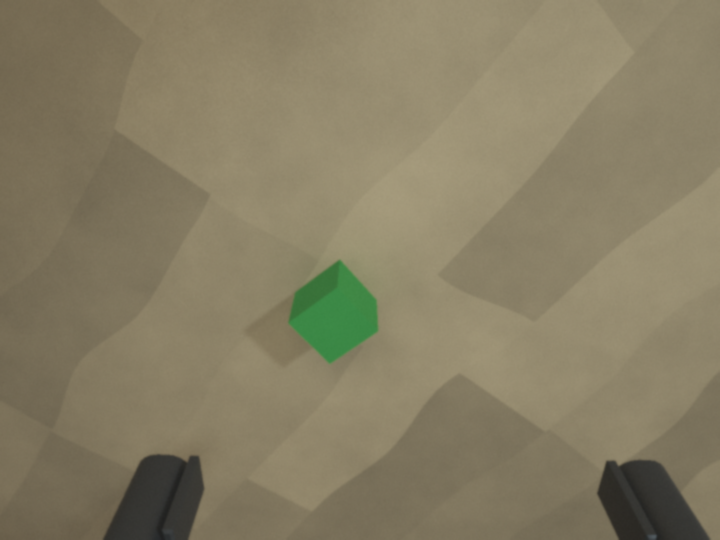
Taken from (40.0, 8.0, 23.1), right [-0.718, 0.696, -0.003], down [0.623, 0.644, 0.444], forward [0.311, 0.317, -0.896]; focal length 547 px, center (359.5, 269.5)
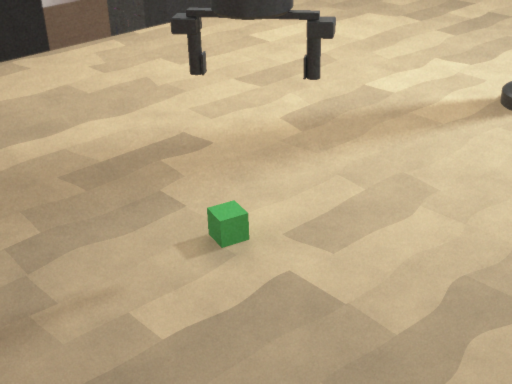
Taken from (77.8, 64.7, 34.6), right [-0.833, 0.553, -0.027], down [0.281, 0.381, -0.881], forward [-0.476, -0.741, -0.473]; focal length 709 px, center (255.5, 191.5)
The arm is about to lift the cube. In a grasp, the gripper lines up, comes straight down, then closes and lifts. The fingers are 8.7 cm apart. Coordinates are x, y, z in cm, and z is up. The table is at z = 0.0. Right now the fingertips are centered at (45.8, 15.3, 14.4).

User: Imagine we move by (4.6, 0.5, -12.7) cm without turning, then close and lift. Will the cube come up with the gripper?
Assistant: Yes.

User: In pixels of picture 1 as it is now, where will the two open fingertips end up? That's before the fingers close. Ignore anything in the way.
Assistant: (220, 312) and (411, 314)

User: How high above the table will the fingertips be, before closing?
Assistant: 1.7 cm

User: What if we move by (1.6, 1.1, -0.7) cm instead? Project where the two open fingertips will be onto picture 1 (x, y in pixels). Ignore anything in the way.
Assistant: (205, 505) and (560, 509)

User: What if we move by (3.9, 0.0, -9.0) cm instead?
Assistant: (199, 343) and (423, 346)

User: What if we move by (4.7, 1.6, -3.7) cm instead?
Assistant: (180, 482) and (456, 485)
